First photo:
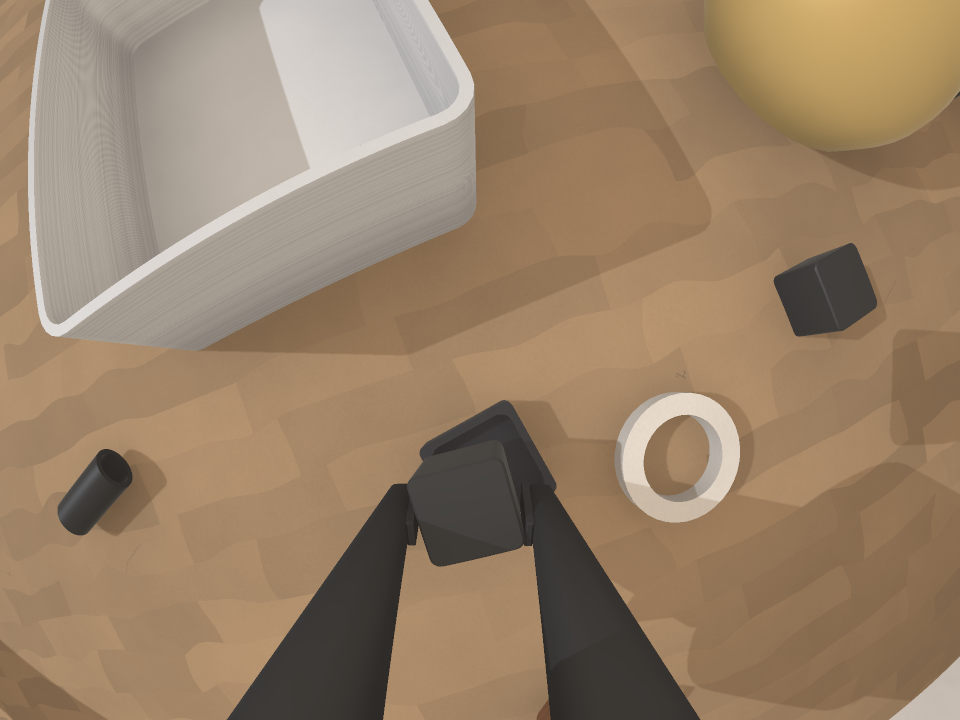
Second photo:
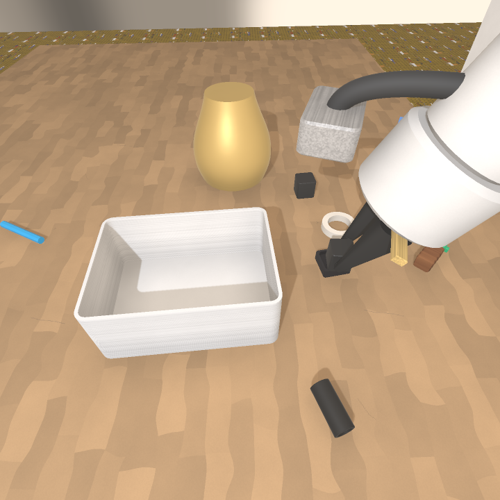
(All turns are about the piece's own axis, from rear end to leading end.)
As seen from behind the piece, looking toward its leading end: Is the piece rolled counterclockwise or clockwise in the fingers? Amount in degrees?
counterclockwise, 15°
